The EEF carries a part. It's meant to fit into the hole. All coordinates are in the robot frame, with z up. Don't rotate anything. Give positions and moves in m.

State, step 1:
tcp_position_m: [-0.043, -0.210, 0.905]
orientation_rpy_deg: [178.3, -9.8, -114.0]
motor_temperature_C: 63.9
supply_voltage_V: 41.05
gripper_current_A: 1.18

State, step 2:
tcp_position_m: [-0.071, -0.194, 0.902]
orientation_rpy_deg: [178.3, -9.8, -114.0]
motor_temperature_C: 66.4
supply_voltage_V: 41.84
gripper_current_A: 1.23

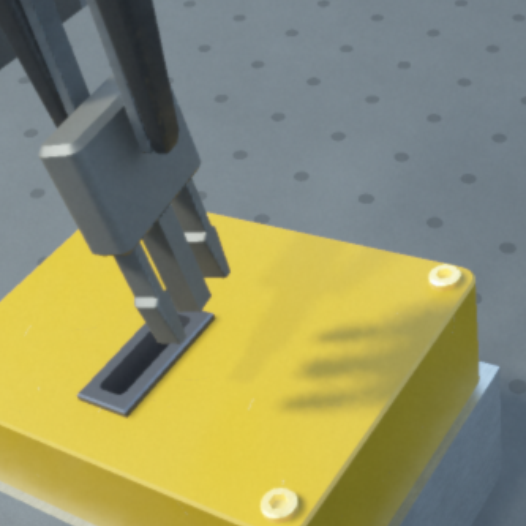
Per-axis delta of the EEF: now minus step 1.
[-0.028, 0.016, -0.003]
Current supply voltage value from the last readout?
41.84 V
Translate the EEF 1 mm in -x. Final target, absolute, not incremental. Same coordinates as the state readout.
[-0.072, -0.194, 0.902]
